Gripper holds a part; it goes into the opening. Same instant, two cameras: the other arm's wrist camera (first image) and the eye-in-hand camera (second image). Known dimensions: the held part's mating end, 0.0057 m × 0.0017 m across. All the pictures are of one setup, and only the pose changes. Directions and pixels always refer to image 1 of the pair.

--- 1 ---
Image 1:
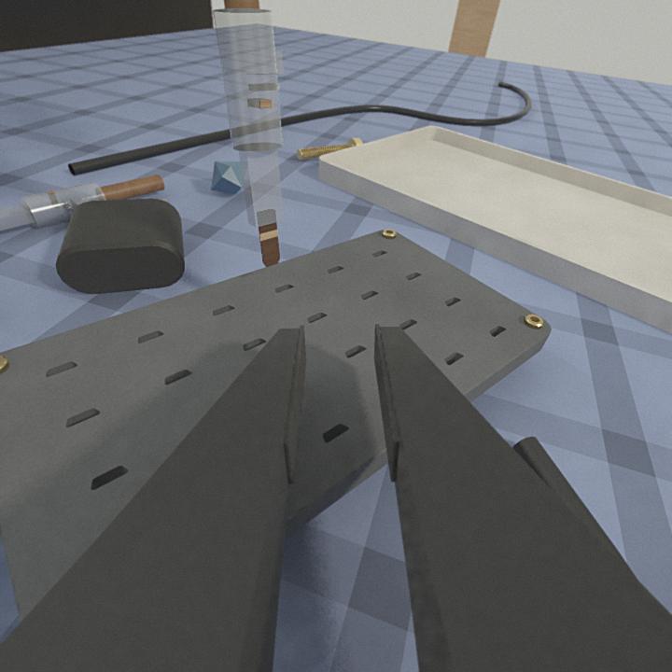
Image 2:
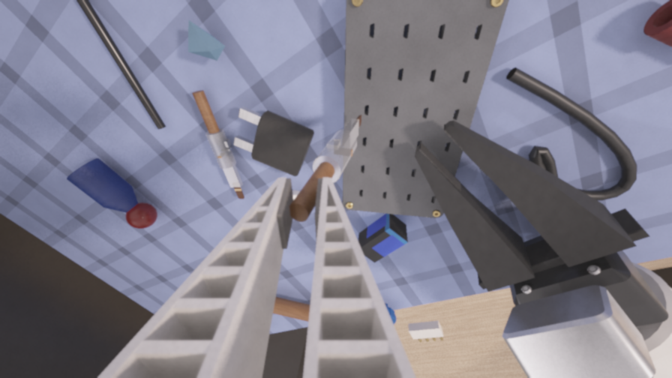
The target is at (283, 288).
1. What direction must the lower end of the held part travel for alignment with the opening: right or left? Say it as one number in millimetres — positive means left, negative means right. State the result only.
-4
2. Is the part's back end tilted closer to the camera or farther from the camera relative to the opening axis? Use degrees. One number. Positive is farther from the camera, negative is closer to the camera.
+8
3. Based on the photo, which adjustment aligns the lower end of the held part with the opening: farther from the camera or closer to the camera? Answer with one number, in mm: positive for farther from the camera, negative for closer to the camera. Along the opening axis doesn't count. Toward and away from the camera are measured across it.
-1
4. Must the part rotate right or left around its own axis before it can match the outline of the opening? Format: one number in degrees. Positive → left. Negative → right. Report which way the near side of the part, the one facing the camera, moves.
0

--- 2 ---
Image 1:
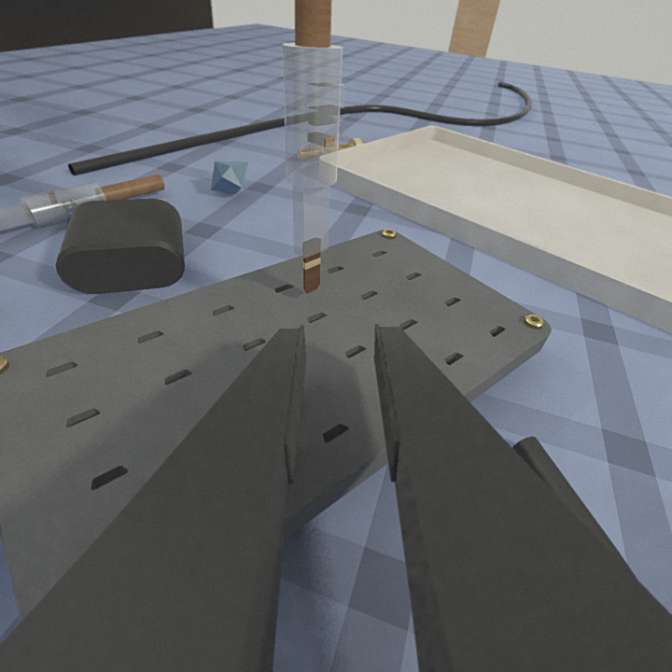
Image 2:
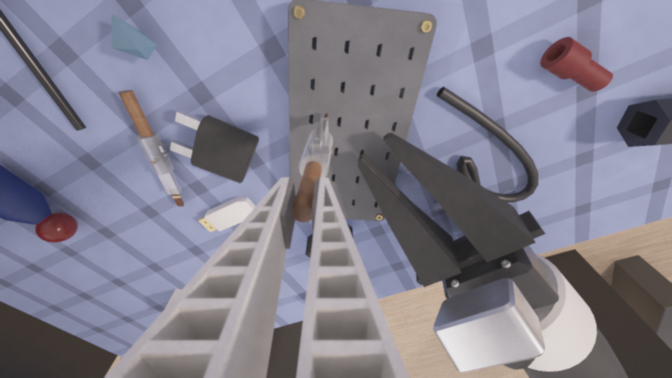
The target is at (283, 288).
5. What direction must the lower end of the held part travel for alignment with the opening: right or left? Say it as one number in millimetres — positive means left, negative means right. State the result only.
+8
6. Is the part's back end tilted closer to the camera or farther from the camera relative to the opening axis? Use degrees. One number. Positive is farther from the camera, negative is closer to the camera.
+3
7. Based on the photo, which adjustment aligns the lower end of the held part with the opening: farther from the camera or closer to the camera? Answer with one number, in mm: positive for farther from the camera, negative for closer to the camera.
+5
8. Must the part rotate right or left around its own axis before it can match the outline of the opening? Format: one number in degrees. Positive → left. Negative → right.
+5
